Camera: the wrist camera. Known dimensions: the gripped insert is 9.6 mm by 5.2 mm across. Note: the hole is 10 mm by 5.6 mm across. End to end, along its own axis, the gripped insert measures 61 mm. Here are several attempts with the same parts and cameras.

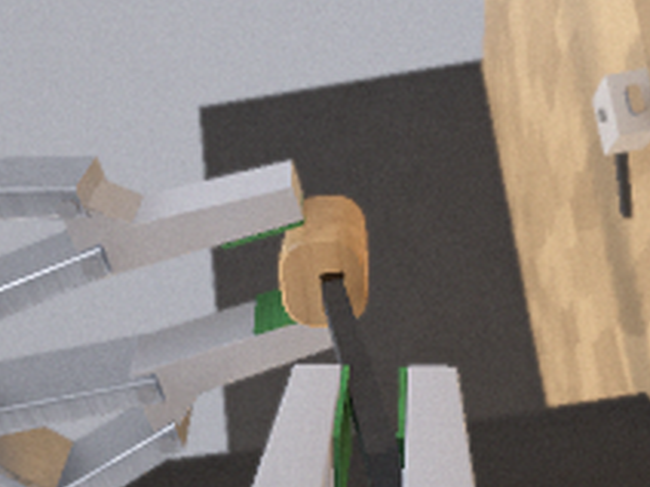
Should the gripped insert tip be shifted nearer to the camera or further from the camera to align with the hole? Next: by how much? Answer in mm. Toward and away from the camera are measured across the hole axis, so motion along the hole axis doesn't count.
Nearer, 1.5 mm
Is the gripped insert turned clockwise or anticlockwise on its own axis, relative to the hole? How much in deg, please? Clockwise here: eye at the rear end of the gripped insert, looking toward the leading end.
Anticlockwise, 2°
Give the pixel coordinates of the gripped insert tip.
x=334, y=299
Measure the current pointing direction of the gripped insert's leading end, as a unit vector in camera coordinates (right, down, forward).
[-0.21, -0.27, 0.94]

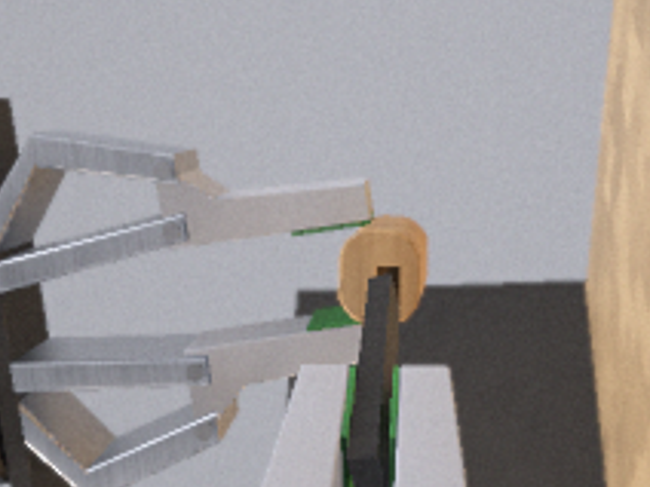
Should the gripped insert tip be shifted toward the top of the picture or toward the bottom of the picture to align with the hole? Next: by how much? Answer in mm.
0.0 mm
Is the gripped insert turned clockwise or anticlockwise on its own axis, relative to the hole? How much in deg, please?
Anticlockwise, 13°
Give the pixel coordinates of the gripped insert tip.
x=384, y=293
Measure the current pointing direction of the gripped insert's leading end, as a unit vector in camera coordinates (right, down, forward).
[0.02, -0.30, 0.95]

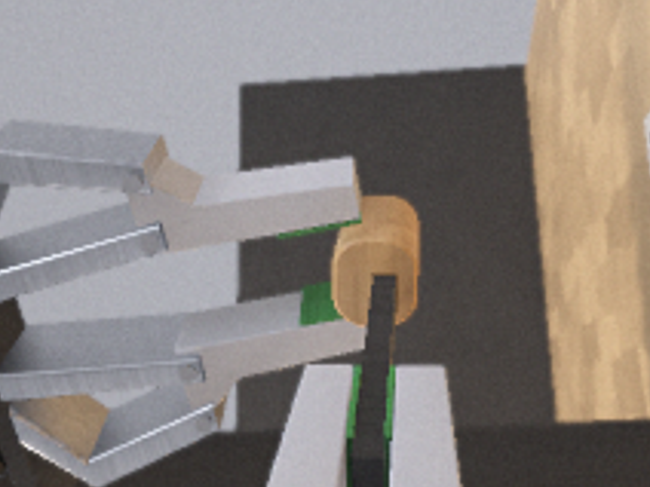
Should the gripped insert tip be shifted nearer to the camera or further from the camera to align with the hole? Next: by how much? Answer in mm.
Further, 0.1 mm
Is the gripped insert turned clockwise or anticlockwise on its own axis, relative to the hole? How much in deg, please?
0°
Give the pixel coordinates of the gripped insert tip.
x=384, y=293
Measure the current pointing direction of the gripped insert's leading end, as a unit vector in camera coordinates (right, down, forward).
[0.02, -0.30, 0.95]

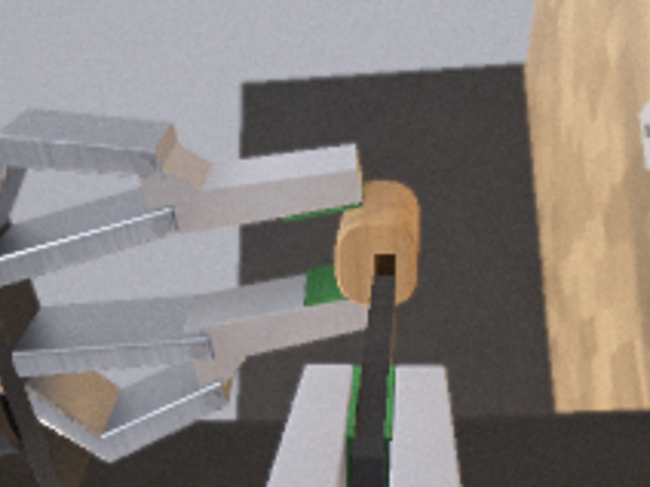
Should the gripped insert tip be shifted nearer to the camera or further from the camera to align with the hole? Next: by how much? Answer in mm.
0.0 mm
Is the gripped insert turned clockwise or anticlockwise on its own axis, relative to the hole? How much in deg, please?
0°
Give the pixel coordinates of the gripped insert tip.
x=384, y=293
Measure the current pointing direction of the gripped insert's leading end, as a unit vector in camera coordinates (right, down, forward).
[0.02, -0.30, 0.95]
